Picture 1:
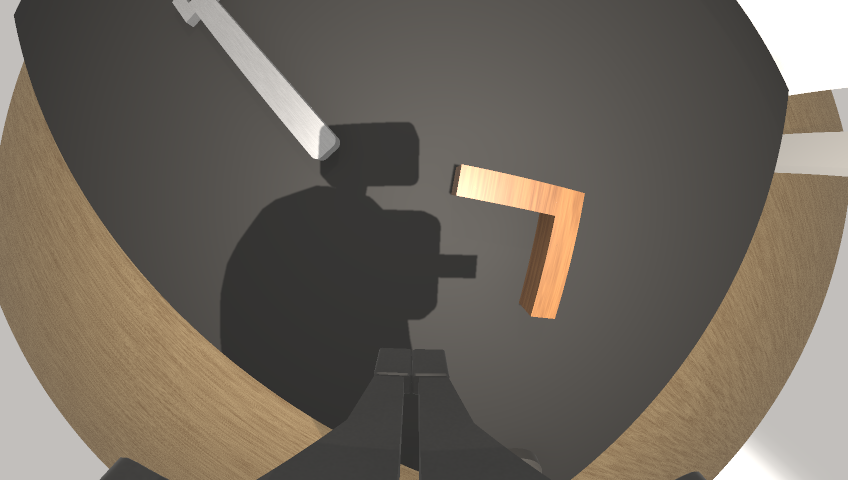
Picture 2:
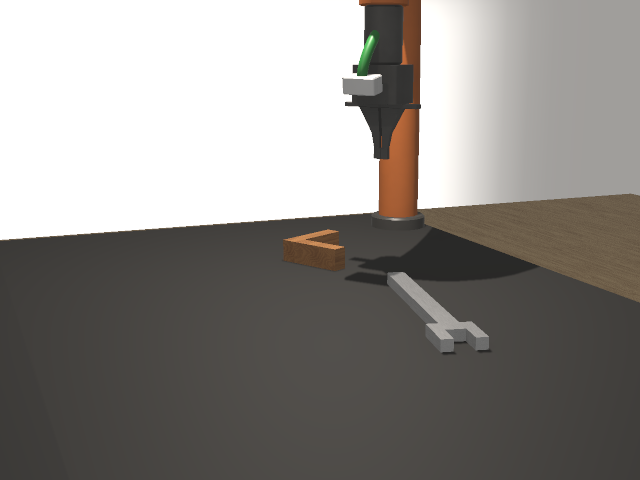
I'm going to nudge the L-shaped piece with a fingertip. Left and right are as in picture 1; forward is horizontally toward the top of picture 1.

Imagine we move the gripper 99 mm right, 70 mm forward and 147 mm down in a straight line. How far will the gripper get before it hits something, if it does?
About 153 mm
